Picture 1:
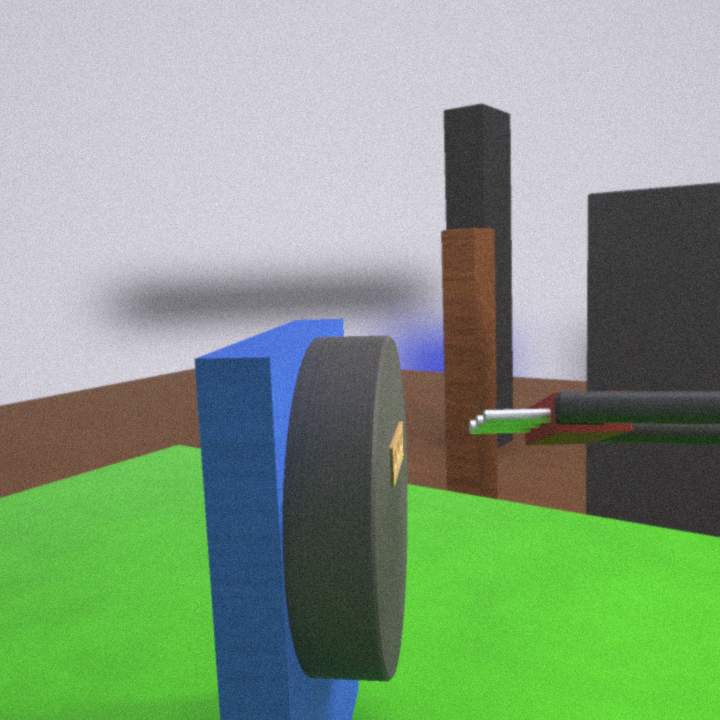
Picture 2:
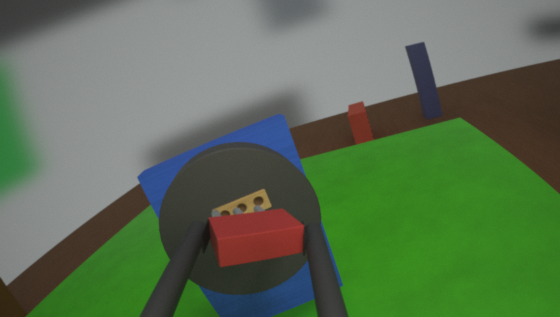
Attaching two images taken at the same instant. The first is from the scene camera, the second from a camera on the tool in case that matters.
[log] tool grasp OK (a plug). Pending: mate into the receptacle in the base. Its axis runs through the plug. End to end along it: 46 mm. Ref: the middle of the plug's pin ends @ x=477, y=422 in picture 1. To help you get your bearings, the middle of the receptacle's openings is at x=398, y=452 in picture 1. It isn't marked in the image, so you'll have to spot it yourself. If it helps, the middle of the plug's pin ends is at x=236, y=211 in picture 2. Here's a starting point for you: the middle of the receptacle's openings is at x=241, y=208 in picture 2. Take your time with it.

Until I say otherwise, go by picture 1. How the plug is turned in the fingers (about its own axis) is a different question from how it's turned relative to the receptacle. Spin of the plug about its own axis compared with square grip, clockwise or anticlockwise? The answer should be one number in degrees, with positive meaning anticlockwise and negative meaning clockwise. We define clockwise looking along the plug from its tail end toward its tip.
1
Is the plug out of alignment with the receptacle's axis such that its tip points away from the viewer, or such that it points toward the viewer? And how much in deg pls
Toward, 11°
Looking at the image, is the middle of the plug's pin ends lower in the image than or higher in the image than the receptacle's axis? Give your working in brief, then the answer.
Tip at x=477, y=422, receptacle at x=398, y=452
Gap along the axis ≈ 27.3 mm
Pushed straight in, it lands at x=397, y=423
Its miss has a component of 28.9 px toward the top of the picture
Scale that way ≈ 2.88 px/mm
Offset = 28.9 / 2.88 = 10.0 mm
Final answer: Higher
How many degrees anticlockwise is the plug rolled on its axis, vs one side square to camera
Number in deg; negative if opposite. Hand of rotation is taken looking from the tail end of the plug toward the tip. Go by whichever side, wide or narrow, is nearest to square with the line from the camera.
-8
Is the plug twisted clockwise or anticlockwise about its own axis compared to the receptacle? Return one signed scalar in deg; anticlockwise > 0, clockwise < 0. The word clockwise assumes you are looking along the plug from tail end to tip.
-21
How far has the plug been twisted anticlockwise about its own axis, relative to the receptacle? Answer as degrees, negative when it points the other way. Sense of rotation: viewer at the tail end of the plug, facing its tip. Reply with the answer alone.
-21
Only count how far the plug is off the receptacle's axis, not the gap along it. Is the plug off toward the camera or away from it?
toward
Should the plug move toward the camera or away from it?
away
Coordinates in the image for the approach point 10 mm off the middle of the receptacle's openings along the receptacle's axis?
x=427, y=452
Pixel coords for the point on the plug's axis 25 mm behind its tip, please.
x=548, y=420
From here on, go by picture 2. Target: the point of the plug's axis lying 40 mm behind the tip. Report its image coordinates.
x=258, y=241
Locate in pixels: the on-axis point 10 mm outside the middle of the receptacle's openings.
x=243, y=214
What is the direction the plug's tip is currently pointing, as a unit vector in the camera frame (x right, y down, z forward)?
[-0.37, -0.17, 0.91]
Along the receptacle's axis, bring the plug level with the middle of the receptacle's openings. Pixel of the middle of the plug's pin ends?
x=234, y=195
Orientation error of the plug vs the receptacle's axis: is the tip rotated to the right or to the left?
Left
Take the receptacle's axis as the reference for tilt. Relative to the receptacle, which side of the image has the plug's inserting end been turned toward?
Left
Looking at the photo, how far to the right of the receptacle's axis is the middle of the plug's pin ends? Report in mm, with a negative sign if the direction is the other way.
-3.3
